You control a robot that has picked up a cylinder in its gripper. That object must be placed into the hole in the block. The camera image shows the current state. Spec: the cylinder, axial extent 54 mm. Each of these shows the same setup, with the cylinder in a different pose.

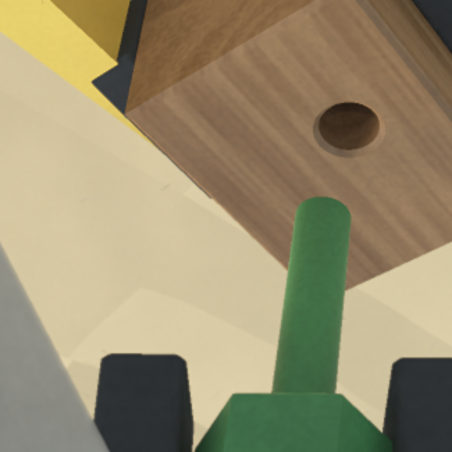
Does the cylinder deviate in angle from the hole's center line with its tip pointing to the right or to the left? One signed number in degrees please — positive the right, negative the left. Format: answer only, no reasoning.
+4

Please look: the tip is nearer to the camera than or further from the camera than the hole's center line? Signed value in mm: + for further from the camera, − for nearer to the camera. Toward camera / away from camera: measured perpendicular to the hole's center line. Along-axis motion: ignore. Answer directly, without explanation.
+1.8

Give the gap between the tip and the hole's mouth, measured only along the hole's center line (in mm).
11.3 mm

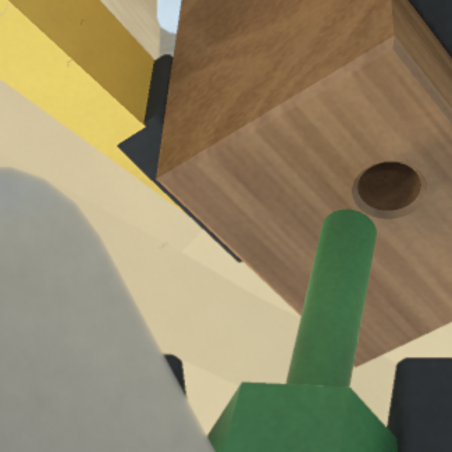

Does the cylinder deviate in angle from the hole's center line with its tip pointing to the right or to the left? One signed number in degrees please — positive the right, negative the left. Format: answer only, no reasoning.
+9

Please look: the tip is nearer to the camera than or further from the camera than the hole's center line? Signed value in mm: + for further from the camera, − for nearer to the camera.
+2.2

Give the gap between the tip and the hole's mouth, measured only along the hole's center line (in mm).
2.8 mm

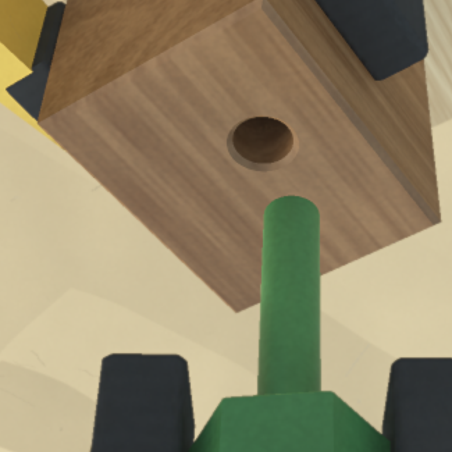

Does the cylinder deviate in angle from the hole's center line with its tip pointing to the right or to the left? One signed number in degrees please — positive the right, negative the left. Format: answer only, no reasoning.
0

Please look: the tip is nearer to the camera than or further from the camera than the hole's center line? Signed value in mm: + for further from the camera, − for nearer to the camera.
+0.2

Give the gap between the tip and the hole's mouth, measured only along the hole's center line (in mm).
10.5 mm

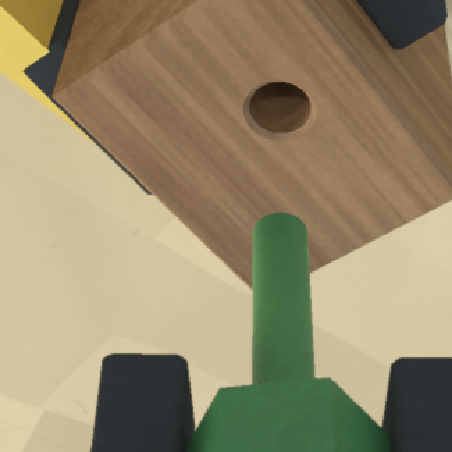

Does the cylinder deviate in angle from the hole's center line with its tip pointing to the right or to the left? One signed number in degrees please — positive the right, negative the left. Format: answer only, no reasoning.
-3

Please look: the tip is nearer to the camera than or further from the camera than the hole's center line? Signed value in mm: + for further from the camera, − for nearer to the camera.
+7.5

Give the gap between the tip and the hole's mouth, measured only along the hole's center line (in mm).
11.1 mm

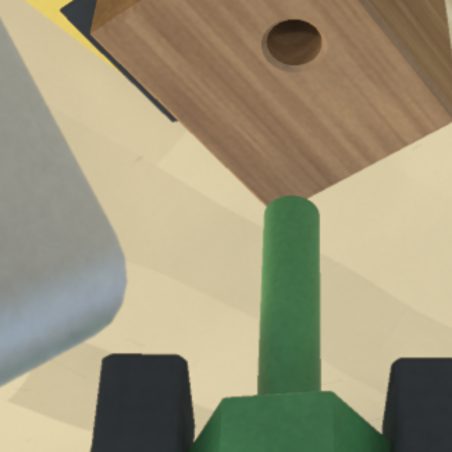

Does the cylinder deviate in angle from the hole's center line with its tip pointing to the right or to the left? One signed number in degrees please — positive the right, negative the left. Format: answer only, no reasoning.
0

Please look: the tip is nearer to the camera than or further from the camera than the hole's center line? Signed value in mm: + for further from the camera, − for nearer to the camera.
0.0

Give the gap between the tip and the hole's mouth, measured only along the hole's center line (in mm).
29.5 mm

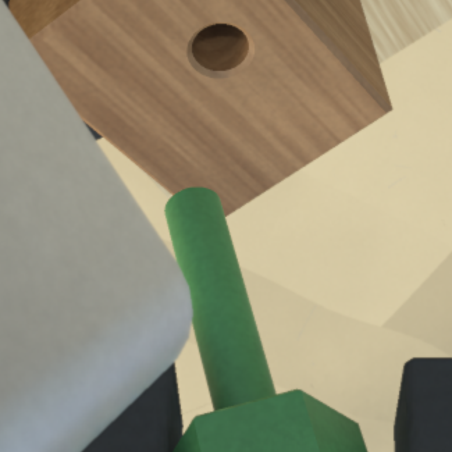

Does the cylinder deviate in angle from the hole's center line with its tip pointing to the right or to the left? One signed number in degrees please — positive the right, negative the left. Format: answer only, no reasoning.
-6

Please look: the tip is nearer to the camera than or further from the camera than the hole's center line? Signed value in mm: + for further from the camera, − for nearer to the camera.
-0.4

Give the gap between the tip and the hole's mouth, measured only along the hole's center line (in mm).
26.1 mm

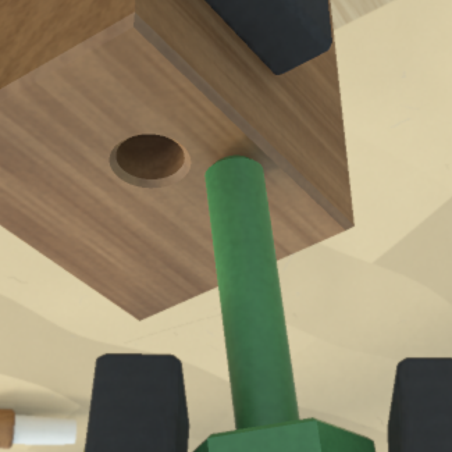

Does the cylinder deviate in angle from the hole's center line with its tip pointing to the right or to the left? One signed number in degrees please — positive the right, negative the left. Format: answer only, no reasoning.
-5

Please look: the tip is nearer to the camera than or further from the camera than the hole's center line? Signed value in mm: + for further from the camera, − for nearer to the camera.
+0.1

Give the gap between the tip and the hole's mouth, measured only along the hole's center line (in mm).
0.5 mm
